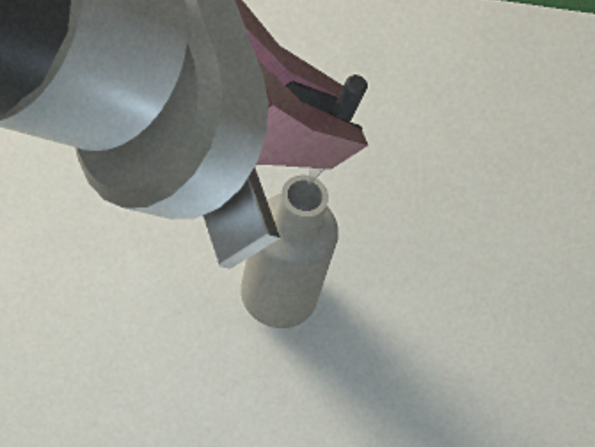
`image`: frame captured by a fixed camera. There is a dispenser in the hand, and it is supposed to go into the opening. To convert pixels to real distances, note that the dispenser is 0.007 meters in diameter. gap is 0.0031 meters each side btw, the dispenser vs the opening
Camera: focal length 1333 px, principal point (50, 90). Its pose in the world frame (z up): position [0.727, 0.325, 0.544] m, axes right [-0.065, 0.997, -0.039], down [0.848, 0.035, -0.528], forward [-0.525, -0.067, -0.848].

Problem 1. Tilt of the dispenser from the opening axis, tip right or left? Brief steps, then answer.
Tip at (309, 183)
50 mm back along its center line: (337, 125)
If it were straight, that would be at (327, 115)
The difference has a component of 11.8 px right
At about 3.01 px/mm, that's 11.8 / 3.01 = 3.9 mm
Its upper end leans asin(3.9 / 50) = 4° that way, so its tip points left
=> Left
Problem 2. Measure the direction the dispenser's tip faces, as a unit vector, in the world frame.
[-0.07, -0.06, -1.00]
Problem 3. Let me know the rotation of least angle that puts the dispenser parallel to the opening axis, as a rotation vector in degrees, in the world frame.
[4, -4, 0]
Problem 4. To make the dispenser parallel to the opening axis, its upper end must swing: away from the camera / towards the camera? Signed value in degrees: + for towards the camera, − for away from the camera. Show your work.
If it were straight, the dispenser would be seen about 29° from end-on
It's seen about 26° from end-on
Its upper end leans 29 - 26 = 3° towards the camera, so its tip points away from the camera
=> -3
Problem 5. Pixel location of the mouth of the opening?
(304, 195)
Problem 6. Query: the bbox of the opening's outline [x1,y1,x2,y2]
[287, 180, 322, 211]
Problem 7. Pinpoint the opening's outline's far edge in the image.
(308, 180)
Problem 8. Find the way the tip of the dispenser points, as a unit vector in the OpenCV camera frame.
[-0.02, 0.46, 0.89]
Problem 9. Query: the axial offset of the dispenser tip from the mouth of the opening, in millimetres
9.5 mm
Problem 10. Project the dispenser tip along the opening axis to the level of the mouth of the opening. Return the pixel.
(305, 195)
